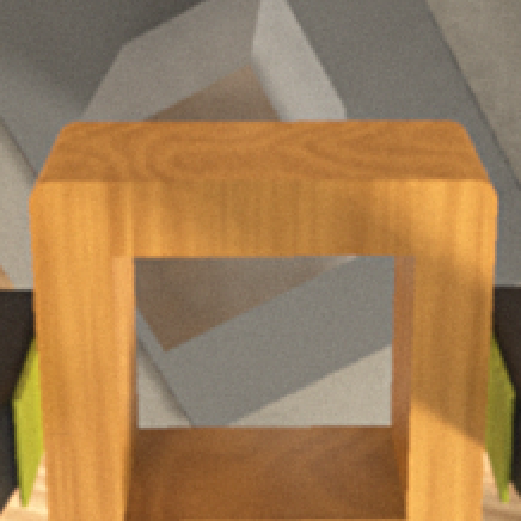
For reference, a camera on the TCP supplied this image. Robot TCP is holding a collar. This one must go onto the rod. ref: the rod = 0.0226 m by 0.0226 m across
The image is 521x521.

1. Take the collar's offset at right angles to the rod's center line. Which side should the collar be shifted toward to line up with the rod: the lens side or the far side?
the lens side
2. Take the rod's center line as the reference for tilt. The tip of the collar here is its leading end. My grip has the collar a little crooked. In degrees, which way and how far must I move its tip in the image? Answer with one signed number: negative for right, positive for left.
-2°
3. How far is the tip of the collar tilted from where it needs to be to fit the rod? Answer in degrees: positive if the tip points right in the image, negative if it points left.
-2°
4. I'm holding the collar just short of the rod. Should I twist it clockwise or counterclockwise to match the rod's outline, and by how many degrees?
Counterclockwise, 29 degrees.
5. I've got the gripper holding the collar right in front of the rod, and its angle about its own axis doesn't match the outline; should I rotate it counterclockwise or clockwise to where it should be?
Rotate it 29° counterclockwise.
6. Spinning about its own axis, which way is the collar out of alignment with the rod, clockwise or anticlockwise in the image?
It's out clockwise.
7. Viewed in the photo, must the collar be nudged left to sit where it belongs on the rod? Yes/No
Yes
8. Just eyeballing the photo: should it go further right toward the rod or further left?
It should go further left.
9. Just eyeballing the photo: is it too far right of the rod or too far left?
It's too far right.
